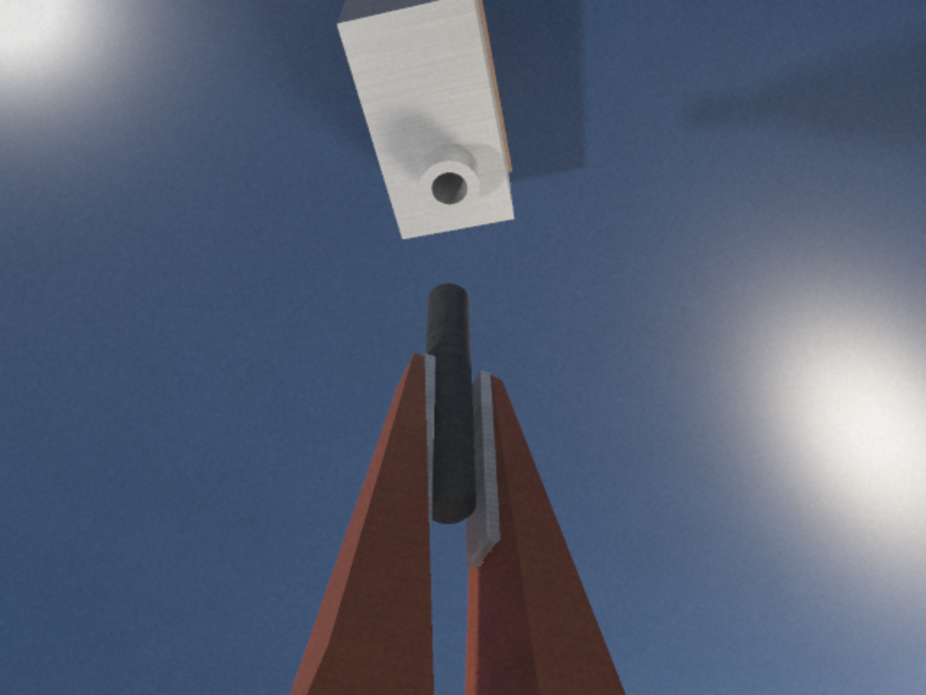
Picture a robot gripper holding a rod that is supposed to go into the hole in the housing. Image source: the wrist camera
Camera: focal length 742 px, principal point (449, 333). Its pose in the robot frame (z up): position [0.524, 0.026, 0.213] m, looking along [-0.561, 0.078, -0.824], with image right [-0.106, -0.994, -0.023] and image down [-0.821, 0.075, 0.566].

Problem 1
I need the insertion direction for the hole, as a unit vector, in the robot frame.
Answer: [0.11, 0.01, -0.99]

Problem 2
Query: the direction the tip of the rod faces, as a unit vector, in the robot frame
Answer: [0.10, 0.01, -0.99]

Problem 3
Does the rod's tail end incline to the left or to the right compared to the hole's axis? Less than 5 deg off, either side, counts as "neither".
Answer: neither

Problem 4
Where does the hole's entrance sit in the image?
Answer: (449, 188)

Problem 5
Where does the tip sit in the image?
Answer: (448, 296)

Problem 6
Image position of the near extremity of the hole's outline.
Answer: (449, 172)

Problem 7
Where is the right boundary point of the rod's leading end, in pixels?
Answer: (463, 296)

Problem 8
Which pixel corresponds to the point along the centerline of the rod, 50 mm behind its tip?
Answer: (448, 494)

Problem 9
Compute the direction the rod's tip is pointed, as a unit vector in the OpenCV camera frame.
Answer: [0.00, -0.65, 0.76]

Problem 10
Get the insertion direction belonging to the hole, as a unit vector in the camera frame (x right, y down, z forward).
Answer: [0.00, -0.65, 0.76]

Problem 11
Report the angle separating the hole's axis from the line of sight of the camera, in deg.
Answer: 29 deg

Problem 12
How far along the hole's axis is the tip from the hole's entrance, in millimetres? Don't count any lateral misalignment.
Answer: 44 mm

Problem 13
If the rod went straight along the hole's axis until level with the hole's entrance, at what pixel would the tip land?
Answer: (448, 188)
